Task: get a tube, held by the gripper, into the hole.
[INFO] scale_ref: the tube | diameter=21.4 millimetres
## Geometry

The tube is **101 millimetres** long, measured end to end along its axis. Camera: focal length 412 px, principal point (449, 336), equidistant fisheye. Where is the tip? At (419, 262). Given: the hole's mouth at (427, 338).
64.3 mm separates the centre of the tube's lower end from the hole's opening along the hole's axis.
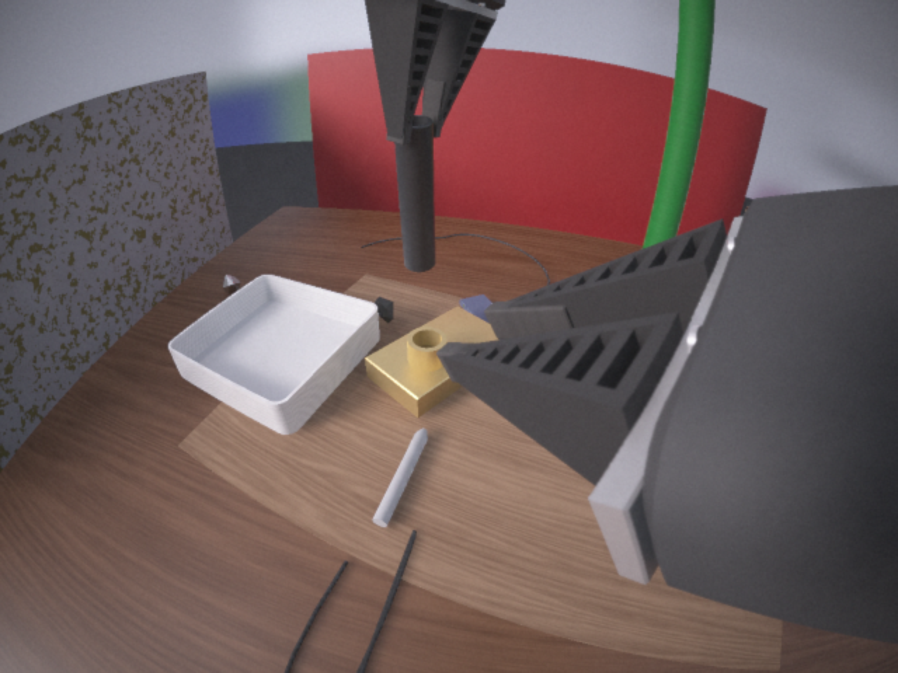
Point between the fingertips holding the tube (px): (414, 138)
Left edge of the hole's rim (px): (412, 338)
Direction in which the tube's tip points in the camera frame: [-0.01, 0.63, 0.78]
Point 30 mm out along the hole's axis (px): (427, 305)
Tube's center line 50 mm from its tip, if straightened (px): (419, 191)
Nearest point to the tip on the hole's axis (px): (427, 263)
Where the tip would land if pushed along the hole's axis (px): (420, 336)

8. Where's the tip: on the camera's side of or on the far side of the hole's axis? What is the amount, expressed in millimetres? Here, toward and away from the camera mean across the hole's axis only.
Far side, 2 mm

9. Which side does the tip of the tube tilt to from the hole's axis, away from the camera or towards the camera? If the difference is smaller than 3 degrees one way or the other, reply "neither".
Away

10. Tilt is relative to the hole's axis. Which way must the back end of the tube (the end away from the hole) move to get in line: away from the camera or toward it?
Away from the camera
